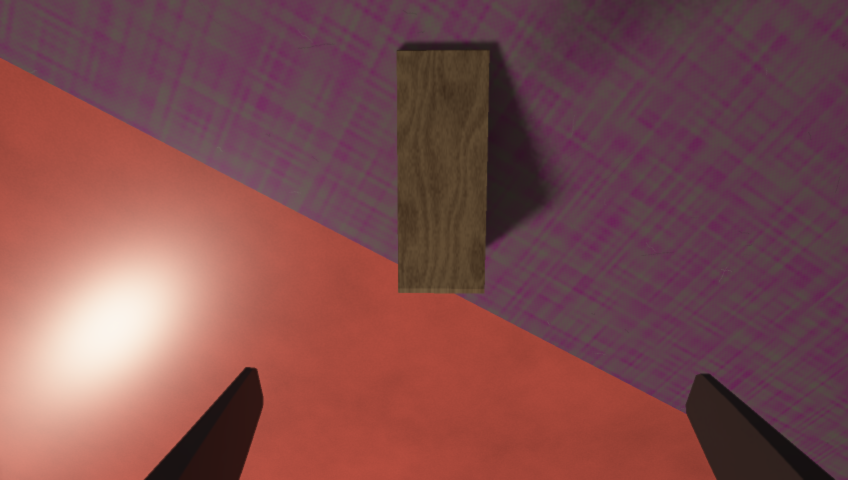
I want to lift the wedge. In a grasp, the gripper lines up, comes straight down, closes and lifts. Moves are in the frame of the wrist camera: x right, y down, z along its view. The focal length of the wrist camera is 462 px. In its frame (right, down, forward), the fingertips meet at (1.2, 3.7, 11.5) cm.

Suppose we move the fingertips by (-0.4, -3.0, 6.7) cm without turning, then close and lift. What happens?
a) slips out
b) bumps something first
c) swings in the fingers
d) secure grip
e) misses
d

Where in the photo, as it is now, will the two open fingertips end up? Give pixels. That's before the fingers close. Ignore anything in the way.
(309, 256) and (581, 258)
